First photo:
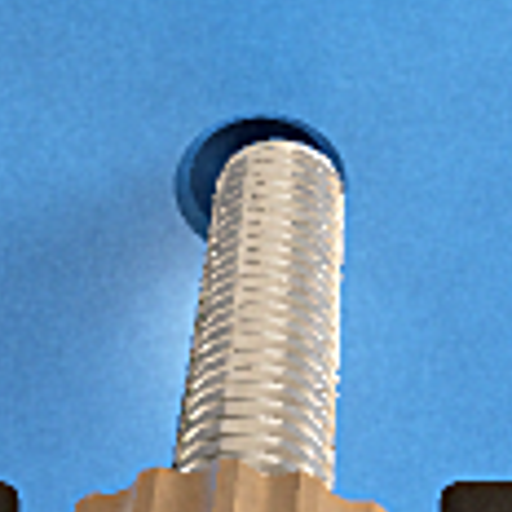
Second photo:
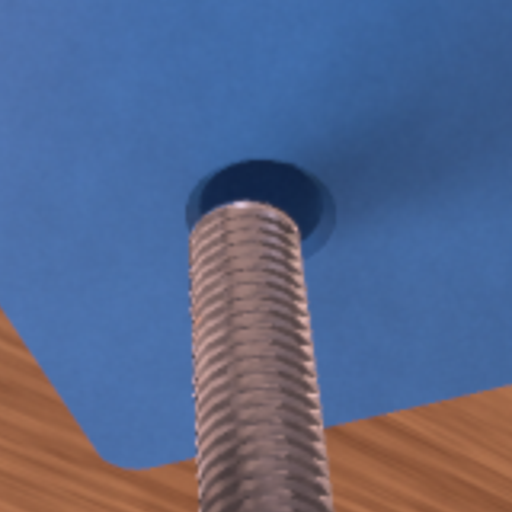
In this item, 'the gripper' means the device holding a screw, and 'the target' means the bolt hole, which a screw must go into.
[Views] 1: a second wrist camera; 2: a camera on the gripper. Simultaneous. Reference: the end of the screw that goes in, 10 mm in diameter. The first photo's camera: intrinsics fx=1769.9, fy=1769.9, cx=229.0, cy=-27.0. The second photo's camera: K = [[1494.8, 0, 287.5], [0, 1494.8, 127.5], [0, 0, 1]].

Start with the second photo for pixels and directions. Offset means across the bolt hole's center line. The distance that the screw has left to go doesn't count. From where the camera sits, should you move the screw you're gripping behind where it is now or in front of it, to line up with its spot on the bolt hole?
In front

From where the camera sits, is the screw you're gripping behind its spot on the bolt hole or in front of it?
Behind
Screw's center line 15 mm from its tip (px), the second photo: (254, 368)
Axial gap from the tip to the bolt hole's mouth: 2.2 mm
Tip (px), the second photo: (243, 240)
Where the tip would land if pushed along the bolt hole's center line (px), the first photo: (279, 176)
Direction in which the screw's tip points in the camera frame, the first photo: [0.08, -0.43, 0.90]

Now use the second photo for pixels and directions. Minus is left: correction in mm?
1.4 mm

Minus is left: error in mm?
-1.4 mm
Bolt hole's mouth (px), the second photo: (260, 216)
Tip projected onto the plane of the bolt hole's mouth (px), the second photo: (244, 223)
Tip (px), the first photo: (280, 192)
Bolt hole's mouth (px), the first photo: (260, 186)
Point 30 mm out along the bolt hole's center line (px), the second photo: (255, 493)

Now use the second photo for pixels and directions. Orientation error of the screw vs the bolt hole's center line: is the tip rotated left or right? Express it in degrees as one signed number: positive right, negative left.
-4.5
